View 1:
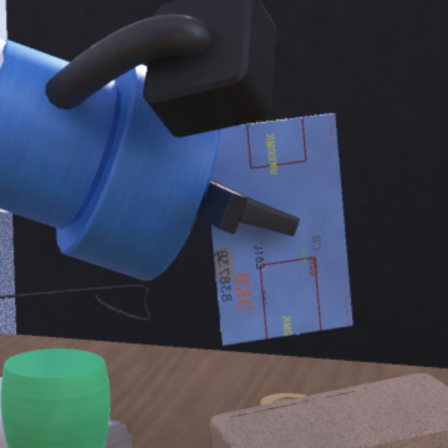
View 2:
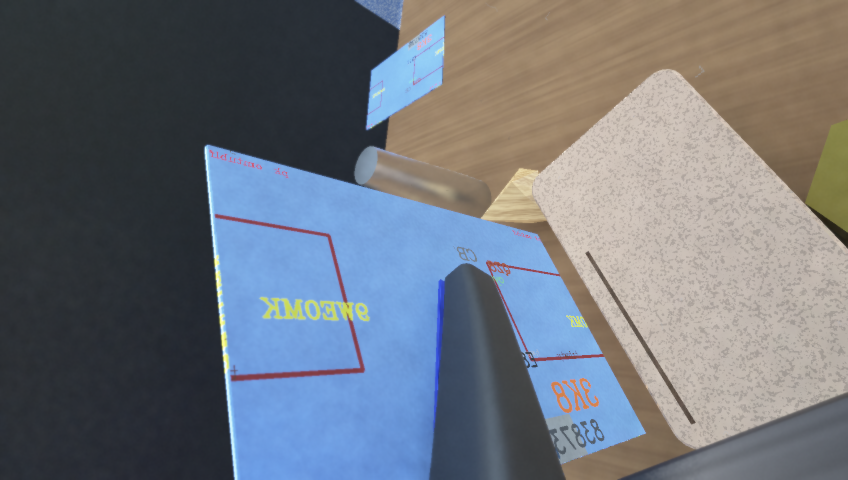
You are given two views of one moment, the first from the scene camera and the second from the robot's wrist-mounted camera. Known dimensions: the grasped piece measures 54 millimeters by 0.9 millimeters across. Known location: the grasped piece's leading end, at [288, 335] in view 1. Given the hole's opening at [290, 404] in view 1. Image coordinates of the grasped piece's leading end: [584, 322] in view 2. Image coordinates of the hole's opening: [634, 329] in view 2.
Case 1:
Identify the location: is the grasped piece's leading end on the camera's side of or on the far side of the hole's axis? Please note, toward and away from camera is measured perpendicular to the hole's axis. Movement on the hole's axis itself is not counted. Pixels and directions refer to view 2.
Far side
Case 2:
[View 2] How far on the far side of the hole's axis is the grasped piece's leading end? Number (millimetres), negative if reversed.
+1.2
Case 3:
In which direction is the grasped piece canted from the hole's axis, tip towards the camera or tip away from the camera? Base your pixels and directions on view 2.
Towards
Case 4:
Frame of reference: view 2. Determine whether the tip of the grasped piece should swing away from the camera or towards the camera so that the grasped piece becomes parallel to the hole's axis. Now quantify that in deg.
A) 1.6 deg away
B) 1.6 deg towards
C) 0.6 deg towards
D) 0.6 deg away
A
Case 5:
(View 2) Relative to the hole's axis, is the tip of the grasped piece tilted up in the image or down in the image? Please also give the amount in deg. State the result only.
Down, 2.0 deg
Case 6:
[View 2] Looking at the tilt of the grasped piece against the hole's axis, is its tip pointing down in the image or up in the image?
Down
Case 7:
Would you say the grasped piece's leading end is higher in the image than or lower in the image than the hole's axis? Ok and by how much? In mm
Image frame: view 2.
Higher, 2.4 mm
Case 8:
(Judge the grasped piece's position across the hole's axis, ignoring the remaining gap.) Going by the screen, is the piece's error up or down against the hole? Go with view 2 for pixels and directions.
The error is up on the screen.
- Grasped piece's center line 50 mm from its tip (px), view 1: [276, 212]
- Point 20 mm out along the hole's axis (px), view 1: [284, 356]
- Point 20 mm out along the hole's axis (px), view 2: [604, 331]
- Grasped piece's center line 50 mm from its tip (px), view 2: [439, 316]
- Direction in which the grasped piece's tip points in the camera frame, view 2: [0.71, 0.15, 0.69]
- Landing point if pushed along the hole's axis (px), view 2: [629, 321]
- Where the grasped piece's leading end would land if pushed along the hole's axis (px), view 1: [297, 403]
